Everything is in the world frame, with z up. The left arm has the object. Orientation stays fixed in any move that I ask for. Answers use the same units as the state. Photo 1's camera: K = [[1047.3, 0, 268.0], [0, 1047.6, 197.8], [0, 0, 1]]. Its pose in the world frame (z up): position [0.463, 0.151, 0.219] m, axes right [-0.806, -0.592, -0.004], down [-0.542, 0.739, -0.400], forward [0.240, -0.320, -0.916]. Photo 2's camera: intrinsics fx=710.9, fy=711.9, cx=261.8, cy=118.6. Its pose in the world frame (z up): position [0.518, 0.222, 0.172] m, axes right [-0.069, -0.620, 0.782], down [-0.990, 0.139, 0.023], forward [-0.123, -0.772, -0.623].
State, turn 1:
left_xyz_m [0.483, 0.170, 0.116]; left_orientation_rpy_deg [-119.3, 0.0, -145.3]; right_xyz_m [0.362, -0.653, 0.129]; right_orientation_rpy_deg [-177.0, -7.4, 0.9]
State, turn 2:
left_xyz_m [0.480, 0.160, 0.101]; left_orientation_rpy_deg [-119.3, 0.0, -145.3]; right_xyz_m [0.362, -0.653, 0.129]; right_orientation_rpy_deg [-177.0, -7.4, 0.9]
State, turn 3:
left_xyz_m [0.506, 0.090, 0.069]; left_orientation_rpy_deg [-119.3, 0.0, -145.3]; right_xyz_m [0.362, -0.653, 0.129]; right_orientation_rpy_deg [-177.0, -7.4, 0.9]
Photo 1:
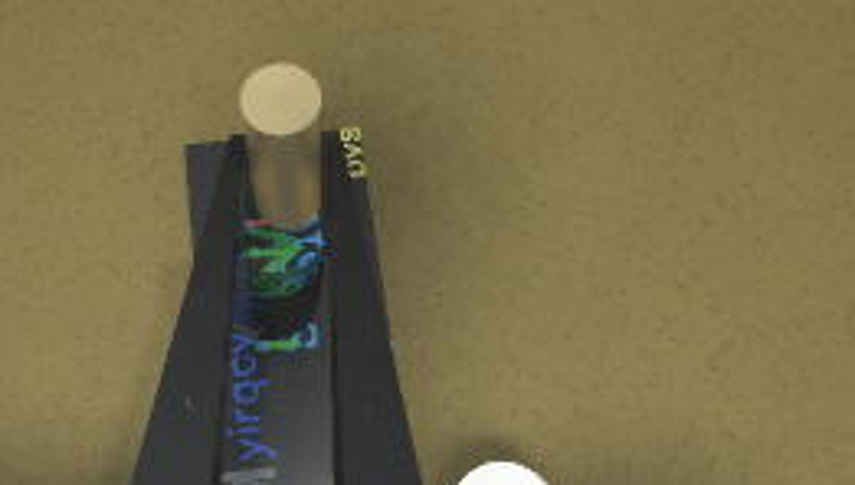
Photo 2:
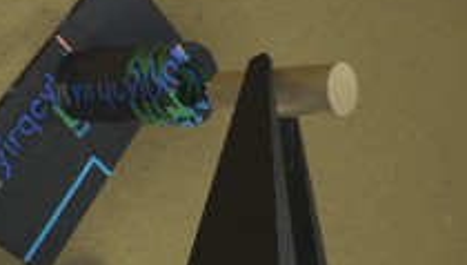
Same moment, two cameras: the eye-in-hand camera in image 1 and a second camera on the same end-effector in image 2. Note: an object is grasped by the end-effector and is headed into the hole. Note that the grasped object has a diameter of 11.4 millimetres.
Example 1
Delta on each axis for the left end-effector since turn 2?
[0.026, -0.070, -0.032]

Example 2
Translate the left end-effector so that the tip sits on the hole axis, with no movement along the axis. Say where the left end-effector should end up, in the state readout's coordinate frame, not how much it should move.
[0.509, 0.092, 0.069]

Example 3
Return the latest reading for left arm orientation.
[-119.3, 0.0, -145.3]
